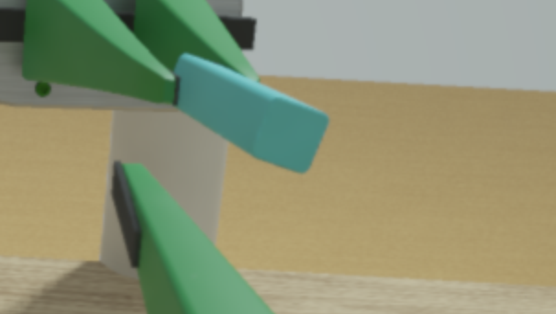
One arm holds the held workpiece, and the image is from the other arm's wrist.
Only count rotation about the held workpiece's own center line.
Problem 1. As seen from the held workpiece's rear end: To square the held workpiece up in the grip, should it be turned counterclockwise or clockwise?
clockwise

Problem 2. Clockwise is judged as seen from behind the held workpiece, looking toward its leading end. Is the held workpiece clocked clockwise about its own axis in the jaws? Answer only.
no

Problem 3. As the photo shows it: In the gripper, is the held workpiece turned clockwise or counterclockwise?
clockwise

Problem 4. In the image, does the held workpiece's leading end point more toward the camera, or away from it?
toward
